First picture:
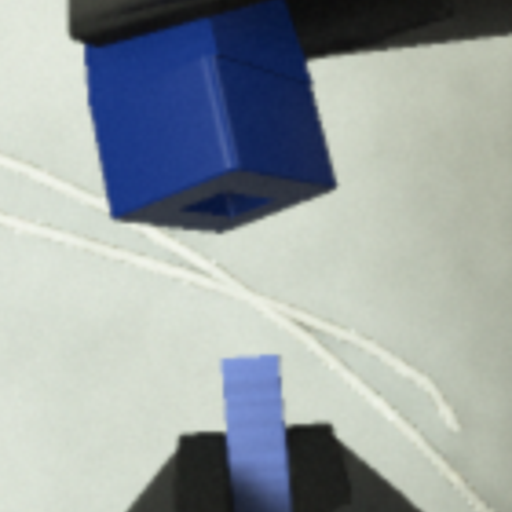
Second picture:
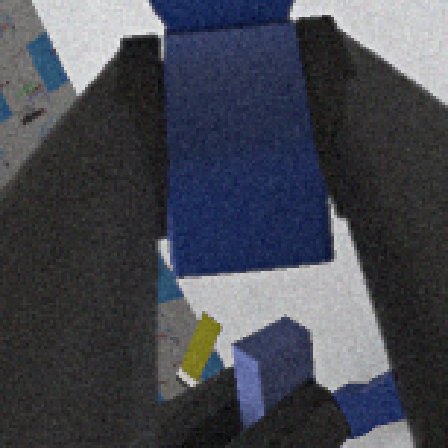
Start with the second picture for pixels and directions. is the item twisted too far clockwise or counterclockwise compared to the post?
clockwise
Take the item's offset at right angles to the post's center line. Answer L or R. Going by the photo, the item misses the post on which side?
L
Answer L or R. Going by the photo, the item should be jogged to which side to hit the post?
R
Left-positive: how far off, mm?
1.5 mm
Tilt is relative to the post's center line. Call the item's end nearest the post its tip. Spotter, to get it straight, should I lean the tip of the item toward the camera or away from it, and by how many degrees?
Away from the camera, 10.0°
